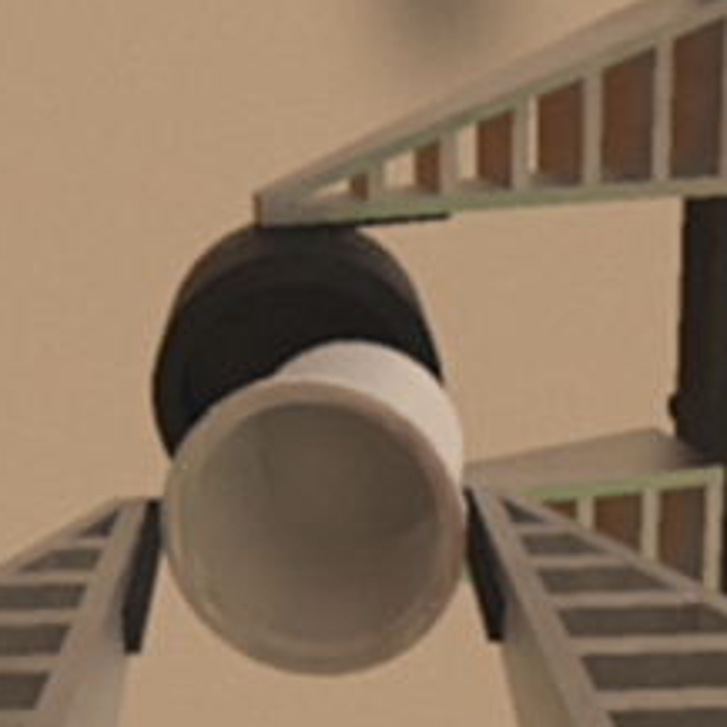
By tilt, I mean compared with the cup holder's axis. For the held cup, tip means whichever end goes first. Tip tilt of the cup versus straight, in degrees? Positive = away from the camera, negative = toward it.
+3°

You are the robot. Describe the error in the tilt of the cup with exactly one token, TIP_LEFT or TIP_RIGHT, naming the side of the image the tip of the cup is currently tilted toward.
TIP_RIGHT

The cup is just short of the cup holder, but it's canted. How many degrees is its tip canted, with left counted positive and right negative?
-11°

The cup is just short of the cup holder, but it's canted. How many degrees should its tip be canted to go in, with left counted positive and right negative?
+11°

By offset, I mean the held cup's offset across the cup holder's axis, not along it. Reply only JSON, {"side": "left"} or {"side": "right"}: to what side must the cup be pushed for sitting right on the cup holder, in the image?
{"side": "left"}

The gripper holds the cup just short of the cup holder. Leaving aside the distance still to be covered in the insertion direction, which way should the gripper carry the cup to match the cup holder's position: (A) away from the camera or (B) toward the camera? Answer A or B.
B
